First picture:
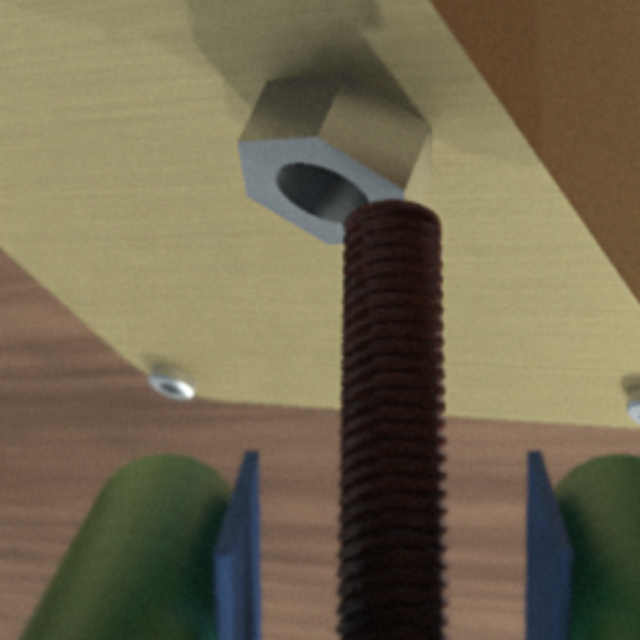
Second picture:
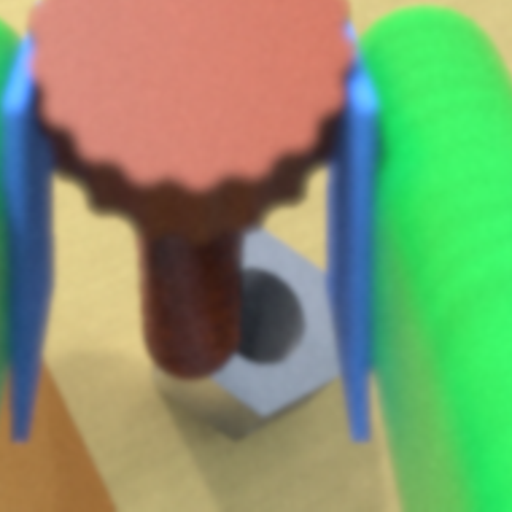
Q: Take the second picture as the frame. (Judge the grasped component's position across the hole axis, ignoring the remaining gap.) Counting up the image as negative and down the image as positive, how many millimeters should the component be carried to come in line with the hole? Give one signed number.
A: -3.5 mm

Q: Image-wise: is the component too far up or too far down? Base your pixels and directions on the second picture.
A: Too far down

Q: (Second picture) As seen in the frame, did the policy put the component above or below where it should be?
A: Below

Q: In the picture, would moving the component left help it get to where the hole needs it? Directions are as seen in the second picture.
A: No

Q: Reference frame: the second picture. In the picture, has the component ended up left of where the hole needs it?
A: Yes

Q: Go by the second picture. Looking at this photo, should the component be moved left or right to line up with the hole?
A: It should be moved right.

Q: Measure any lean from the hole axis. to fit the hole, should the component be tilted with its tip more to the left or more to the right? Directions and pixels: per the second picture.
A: left
